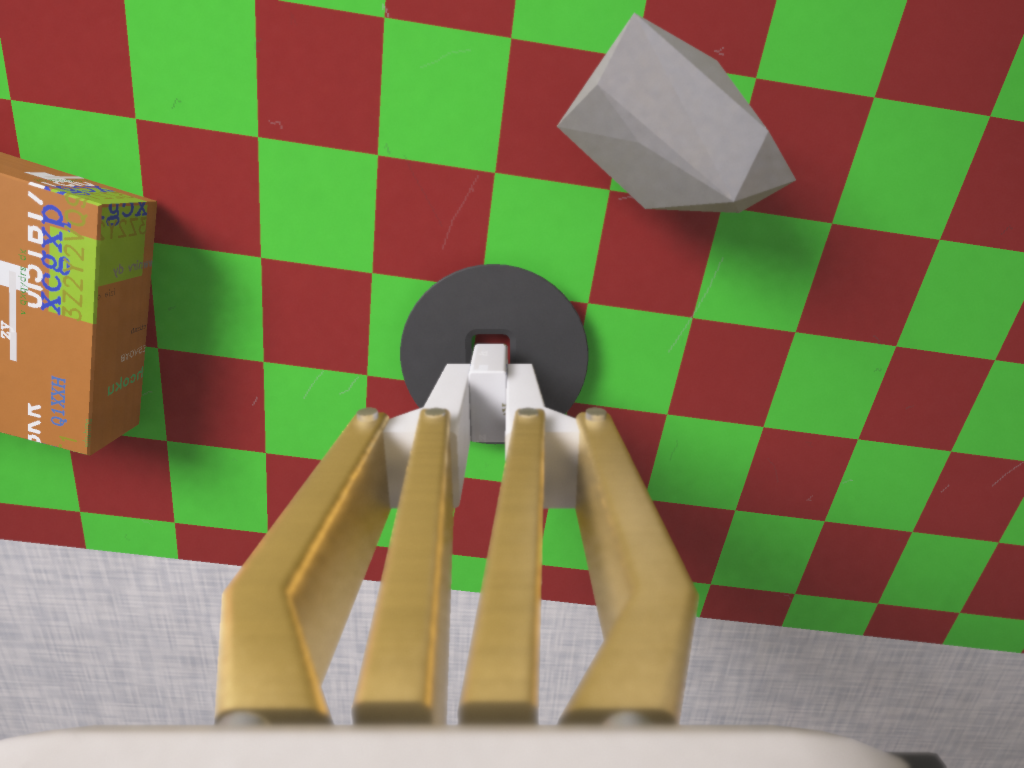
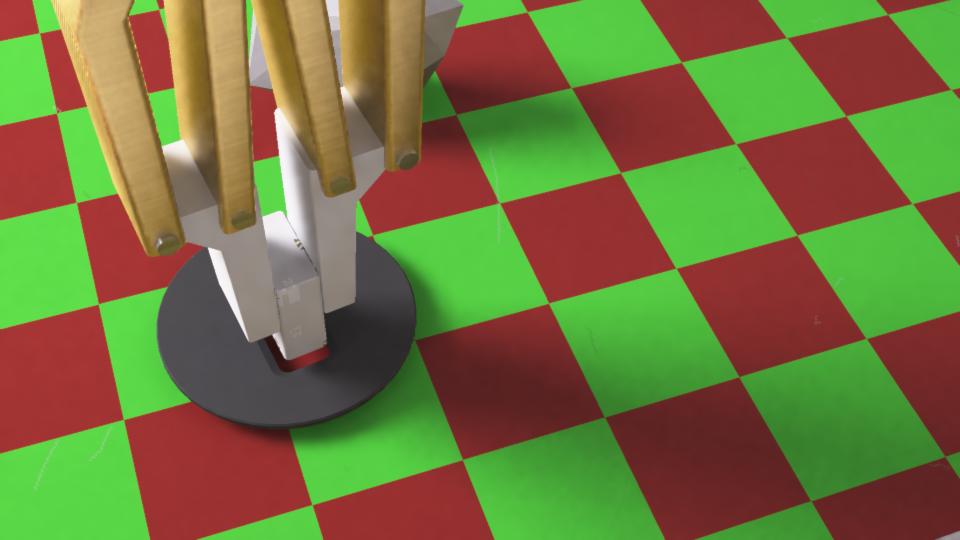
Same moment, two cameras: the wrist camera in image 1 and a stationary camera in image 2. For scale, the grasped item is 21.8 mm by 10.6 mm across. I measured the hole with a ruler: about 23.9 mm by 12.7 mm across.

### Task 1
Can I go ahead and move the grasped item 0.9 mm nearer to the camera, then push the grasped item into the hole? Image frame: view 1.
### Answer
Yes. It's already straight, so go ahead.
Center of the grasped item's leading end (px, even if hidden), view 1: (491, 375)
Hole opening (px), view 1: (491, 369)
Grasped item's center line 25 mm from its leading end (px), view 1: (488, 406)
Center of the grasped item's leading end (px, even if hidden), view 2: (289, 320)
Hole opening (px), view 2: (288, 326)
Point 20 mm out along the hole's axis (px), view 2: (280, 274)
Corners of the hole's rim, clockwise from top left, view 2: (245, 300), (293, 282), (332, 353), (282, 373)
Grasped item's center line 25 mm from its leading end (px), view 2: (279, 253)
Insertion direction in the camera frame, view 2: [-0.03, 0.62, 0.78]
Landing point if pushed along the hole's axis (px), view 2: (290, 328)
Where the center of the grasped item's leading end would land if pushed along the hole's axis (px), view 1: (491, 372)
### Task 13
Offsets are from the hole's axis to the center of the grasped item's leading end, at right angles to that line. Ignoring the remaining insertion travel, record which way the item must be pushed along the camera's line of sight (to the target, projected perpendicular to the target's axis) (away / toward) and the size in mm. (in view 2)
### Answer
Away, 0.8 mm
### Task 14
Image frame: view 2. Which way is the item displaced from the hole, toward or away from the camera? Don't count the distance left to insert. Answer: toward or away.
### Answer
toward
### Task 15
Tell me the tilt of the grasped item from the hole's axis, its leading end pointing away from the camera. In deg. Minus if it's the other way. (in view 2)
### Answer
+0.3
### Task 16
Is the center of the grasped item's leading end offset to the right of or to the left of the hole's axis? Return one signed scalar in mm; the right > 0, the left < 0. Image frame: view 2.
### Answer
+0.6
